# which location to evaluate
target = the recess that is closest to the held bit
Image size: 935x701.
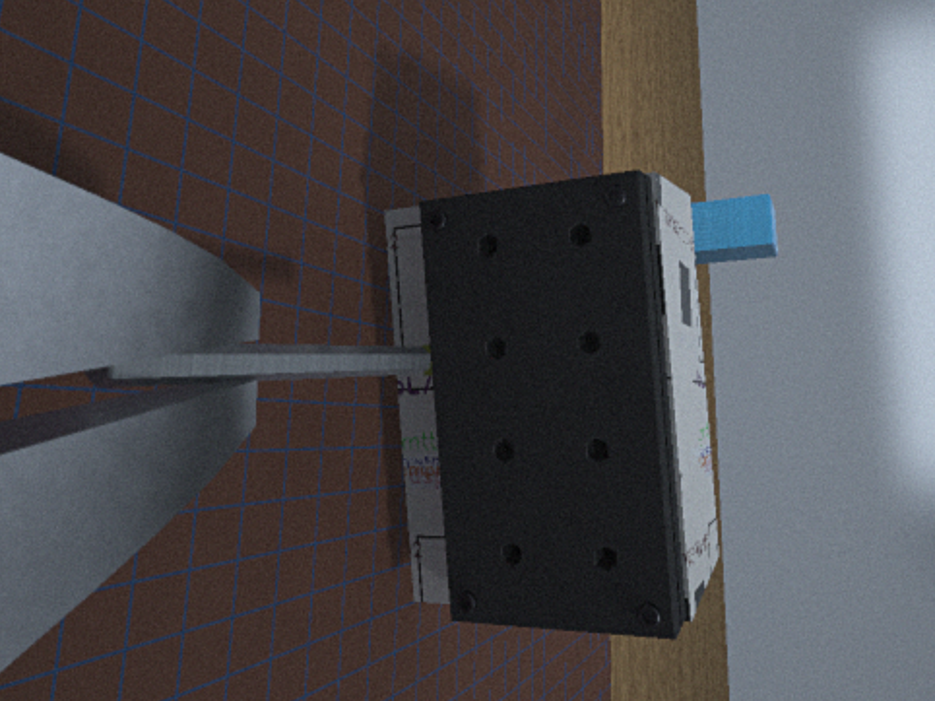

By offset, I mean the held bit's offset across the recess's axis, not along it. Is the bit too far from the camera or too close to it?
Too far from the camera, by 1.3 mm.
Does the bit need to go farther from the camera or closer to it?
Closer to the camera, by 1.3 mm.
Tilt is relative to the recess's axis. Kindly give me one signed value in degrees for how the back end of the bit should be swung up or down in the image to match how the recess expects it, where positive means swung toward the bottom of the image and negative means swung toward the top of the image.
+5°
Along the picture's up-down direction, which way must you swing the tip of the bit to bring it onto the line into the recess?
Upward
